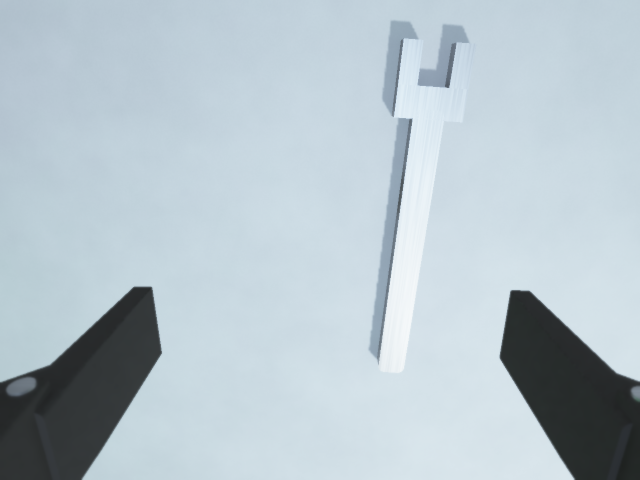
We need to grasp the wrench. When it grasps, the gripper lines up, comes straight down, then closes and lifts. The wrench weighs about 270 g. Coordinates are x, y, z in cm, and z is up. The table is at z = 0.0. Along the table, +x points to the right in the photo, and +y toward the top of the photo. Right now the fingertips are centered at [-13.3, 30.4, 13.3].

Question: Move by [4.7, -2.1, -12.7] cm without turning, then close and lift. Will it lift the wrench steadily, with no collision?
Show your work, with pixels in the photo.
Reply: Open fingertips: [323, 239] and [499, 241]
Their height above the table: 0.5 cm
Way in: clear.
The fingers overlap it by 0.4 cm from their tips.
Width at the pads: 1.7 cm
Once gripped, the pads press on it head-on.
Weight: about 270 g
Center of mass: [412, 211], 1.7 cm horizontally from the middle of where it's gripped
The pads can hold that.
Answer: Yes
